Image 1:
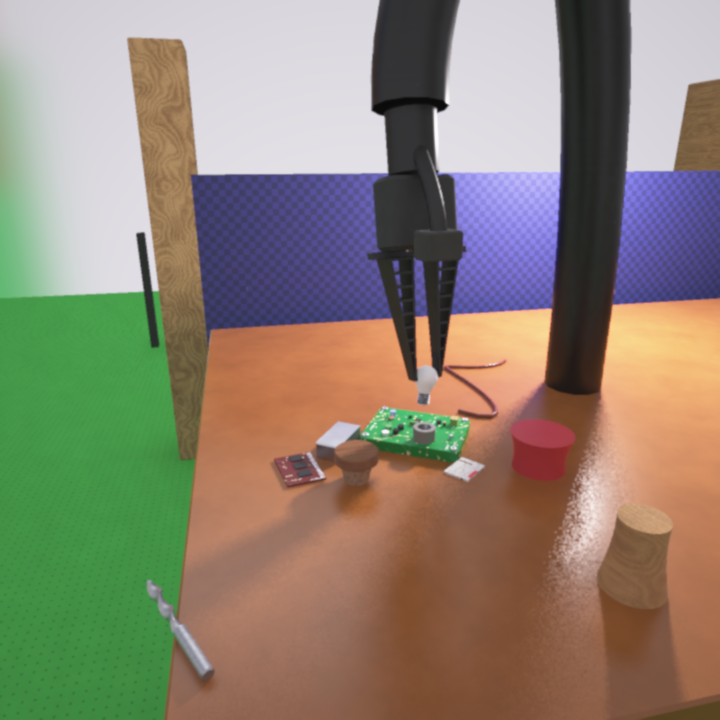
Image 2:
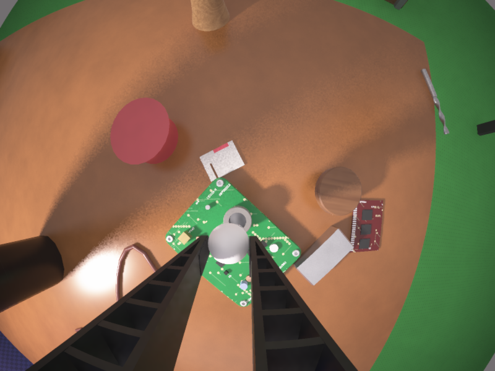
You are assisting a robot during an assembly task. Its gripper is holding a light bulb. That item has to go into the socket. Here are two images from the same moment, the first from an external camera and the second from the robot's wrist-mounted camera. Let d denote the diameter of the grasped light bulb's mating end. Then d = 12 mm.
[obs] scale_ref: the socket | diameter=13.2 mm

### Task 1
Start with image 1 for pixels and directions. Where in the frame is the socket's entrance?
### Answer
[424, 426]
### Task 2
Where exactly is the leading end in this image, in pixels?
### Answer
[423, 403]
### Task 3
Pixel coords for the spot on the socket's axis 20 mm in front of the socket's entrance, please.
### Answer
[425, 407]
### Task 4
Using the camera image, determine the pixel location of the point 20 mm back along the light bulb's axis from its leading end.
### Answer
[425, 383]
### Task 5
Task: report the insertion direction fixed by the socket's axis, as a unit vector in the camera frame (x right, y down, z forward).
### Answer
[0.00, 0.94, 0.33]
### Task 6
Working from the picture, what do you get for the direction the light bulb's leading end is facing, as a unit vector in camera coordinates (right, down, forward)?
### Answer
[-0.07, 0.96, 0.27]
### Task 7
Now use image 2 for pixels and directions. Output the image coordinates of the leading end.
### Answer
[236, 232]
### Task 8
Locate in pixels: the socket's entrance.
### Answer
[237, 221]
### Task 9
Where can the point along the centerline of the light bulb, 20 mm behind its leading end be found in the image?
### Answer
[230, 240]
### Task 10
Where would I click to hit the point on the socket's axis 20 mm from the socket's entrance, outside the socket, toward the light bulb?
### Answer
[235, 225]
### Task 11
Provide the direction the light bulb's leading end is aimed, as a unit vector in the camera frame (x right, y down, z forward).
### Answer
[0.10, -0.01, 0.99]
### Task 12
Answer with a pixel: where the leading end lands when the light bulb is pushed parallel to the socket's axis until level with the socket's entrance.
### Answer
[237, 226]
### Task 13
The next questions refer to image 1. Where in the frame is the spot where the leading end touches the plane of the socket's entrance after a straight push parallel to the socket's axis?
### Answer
[422, 425]
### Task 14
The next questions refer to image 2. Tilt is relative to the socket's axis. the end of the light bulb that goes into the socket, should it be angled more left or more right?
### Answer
left
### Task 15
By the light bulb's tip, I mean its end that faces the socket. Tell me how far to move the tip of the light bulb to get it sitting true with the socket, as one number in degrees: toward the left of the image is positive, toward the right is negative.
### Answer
6°
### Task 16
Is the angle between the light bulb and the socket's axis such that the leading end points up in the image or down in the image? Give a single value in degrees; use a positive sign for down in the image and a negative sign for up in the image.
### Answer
-2
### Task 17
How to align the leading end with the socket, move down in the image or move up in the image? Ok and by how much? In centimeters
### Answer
0.4 cm up
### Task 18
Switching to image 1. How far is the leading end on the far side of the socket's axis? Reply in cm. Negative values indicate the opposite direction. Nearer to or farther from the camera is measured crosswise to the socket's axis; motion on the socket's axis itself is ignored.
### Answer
0.3
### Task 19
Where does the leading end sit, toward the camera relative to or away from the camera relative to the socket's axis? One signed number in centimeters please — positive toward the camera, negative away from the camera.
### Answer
-0.3
